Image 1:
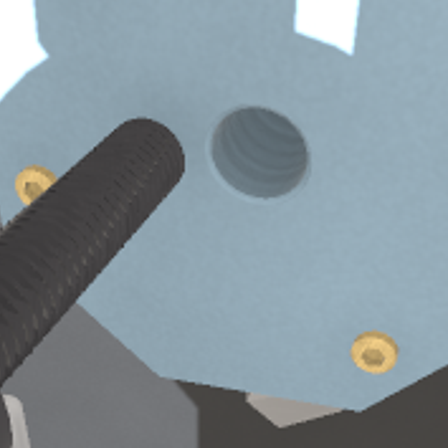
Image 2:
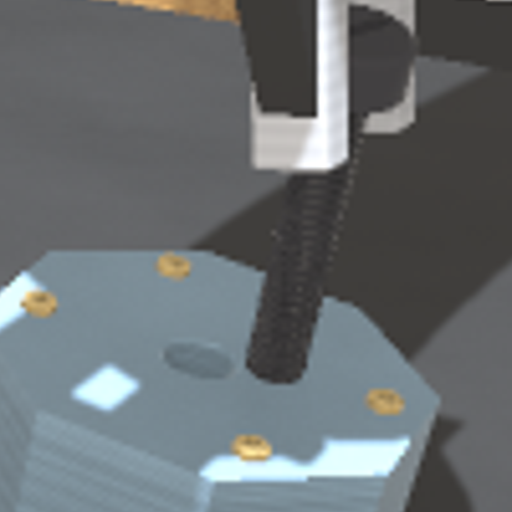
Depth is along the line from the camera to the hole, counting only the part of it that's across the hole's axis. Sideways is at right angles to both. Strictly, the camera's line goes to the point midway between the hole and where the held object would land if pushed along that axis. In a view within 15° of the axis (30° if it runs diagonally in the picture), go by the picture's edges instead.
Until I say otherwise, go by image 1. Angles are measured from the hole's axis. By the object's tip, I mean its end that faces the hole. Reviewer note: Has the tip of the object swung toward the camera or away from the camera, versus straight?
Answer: The tip has swung 6° away from the camera.

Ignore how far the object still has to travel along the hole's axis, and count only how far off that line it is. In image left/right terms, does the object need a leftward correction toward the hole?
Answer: No

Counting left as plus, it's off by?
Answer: 8.7 mm

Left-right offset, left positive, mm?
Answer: 8.7 mm

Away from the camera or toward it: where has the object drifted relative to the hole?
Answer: Away from it
